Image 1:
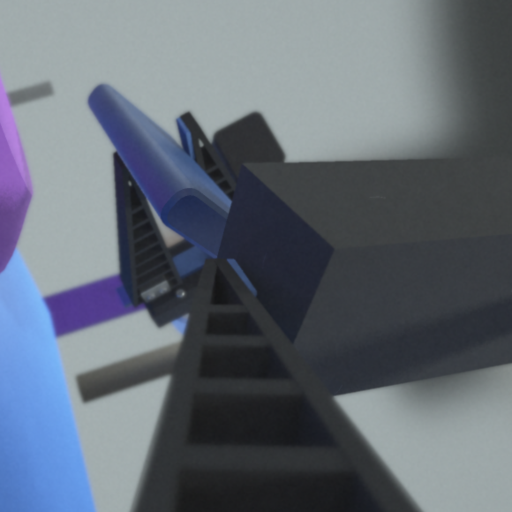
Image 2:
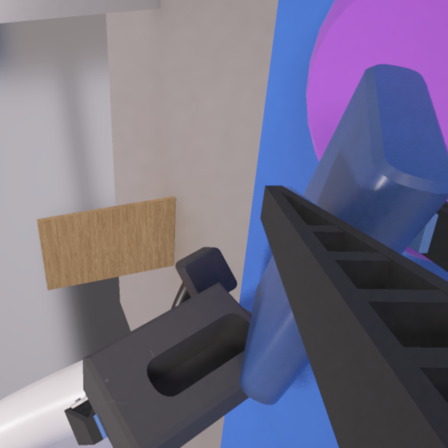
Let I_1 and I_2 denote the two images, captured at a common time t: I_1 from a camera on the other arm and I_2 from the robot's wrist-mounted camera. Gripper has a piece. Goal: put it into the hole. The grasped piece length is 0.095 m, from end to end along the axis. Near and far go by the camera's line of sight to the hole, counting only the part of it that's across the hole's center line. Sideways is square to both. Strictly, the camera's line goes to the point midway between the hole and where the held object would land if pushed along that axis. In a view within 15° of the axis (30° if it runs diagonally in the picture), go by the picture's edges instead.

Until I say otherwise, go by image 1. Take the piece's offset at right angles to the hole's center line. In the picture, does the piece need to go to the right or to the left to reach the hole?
It needs to go to the right.

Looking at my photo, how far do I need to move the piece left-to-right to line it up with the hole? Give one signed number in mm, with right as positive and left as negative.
+18 mm

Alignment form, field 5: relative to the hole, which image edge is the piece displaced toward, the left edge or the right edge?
Left edge
